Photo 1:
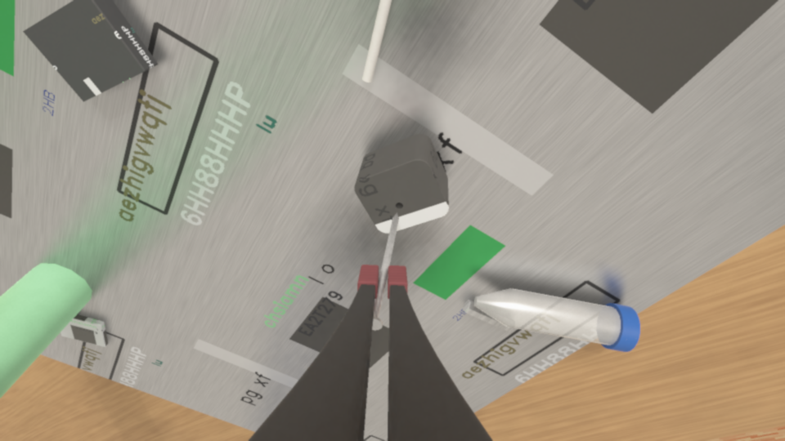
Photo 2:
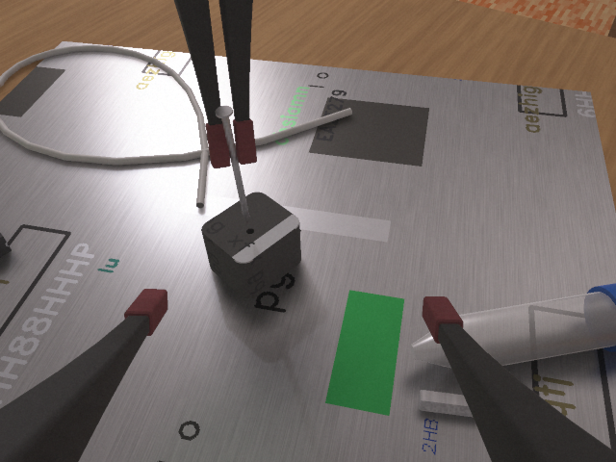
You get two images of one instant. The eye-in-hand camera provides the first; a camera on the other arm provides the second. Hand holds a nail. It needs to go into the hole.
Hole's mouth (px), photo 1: (399, 205)
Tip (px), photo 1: (396, 213)
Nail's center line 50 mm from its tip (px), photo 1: (380, 289)
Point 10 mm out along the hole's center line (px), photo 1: (397, 217)
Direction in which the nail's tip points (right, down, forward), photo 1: [0.14, -0.63, 0.77]
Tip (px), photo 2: (247, 222)
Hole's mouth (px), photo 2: (250, 231)
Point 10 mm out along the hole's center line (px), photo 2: (248, 216)
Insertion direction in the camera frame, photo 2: [0.03, 0.68, 0.73]
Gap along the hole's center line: 6.4 mm
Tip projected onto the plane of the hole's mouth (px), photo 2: (249, 231)
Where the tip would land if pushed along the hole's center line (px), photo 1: (397, 205)
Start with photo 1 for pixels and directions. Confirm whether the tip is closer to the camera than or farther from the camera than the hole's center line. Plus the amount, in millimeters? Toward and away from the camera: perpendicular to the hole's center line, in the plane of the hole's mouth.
Farther, 0.1 mm
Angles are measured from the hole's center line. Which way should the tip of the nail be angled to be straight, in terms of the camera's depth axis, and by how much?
Away from the camera, 2.5°
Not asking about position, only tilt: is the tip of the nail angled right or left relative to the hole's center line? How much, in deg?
Right, 2.4°
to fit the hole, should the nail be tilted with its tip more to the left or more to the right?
left
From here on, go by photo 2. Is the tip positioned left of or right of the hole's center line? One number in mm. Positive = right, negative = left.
-0.6
